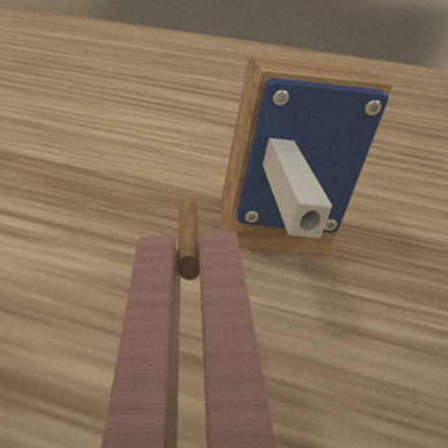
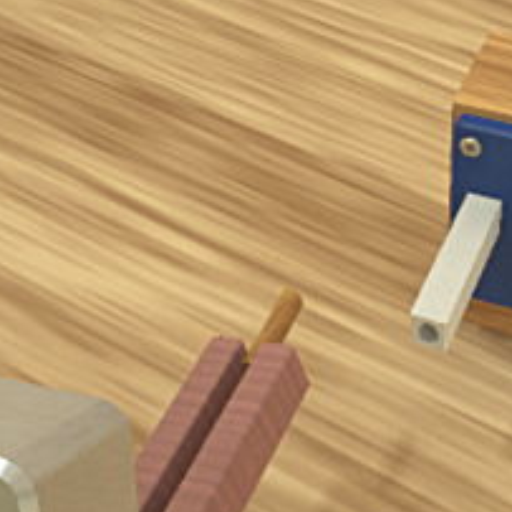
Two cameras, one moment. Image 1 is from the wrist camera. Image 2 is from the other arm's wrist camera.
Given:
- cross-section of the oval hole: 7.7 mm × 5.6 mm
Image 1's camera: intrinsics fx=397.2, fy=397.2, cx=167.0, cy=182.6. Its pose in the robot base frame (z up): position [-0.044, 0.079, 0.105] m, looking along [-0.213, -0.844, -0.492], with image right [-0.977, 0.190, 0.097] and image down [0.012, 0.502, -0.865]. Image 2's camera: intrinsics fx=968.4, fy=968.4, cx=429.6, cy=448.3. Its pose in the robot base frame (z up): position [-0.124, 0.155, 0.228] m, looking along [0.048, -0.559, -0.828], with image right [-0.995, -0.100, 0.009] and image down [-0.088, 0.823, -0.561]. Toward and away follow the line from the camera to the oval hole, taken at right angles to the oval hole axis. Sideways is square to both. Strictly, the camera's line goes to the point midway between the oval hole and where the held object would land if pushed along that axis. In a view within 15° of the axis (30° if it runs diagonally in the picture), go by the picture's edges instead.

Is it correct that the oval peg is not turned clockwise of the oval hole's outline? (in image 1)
Yes
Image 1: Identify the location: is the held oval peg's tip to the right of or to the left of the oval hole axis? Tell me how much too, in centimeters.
3.24 cm left
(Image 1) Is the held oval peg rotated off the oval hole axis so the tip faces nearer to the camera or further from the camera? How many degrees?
1° nearer
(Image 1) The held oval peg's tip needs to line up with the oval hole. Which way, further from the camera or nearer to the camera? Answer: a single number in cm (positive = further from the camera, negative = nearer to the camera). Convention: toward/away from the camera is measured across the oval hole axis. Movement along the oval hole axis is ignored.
1.53
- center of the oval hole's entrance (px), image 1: (310, 221)
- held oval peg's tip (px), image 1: (187, 207)
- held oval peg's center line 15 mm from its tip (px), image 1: (188, 240)
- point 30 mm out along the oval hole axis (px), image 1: (346, 298)
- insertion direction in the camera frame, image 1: [0.04, -0.49, 0.87]
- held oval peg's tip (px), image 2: (293, 298)
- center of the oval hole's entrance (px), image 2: (428, 333)
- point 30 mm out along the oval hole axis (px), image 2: (386, 425)
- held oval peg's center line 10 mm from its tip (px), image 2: (277, 327)
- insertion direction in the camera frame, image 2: [0.33, -0.78, 0.53]
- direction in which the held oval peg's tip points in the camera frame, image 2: [0.32, -0.79, 0.53]
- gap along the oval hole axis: 0.19 cm
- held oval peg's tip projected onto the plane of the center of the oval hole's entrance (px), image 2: (296, 293)
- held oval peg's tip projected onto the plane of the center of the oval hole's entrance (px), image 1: (187, 203)
